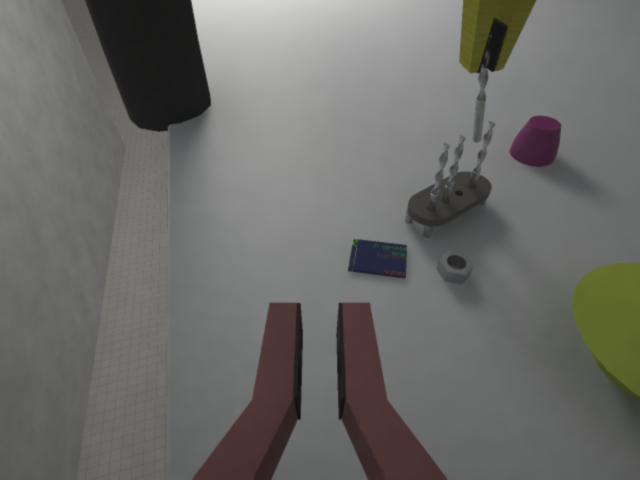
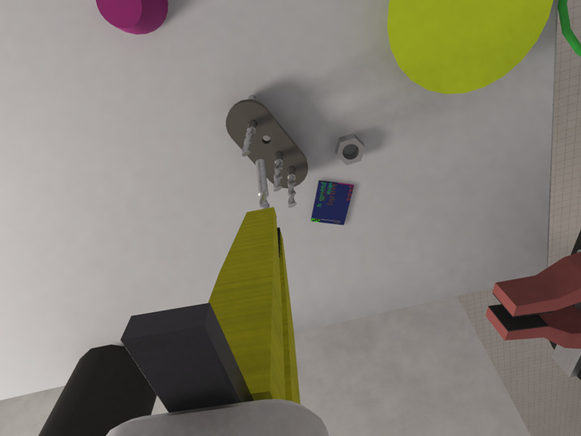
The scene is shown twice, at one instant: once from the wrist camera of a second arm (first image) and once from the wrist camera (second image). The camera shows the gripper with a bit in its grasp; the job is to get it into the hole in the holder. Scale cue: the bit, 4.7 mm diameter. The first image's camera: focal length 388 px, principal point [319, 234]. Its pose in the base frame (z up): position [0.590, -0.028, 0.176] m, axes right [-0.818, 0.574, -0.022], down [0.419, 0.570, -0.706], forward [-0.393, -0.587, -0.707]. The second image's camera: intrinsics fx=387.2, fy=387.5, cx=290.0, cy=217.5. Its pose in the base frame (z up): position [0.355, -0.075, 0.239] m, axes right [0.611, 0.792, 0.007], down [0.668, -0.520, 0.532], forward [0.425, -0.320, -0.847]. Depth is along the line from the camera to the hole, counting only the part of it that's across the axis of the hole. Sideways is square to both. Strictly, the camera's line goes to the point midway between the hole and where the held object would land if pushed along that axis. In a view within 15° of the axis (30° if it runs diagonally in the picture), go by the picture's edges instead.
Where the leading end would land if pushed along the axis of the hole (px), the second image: [263, 136]
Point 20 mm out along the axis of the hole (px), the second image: [264, 152]
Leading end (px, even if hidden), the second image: [260, 162]
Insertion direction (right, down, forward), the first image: [0.02, 0.71, 0.71]
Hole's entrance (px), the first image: [458, 193]
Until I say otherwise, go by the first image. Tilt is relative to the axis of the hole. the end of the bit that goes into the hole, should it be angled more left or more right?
left
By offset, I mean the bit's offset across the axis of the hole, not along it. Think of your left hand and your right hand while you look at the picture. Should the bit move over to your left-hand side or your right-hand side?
It should move over to the left-hand side.
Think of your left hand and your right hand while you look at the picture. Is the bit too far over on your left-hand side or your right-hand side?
It's too far over on the right-hand side.
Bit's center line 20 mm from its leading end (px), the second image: [262, 187]
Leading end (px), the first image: [476, 140]
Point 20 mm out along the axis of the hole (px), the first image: [466, 166]
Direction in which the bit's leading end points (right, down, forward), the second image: [-0.11, -0.69, 0.72]
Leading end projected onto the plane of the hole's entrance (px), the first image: [461, 191]
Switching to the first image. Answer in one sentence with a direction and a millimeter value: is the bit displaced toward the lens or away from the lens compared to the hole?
It is displaced 2.0 mm away from the lens.
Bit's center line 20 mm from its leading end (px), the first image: [479, 109]
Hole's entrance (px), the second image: [266, 139]
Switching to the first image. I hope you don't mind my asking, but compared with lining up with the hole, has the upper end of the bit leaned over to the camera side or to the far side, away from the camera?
Camera side
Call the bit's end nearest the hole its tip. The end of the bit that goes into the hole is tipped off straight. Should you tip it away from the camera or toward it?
toward
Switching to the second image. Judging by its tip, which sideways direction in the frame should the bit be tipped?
Right
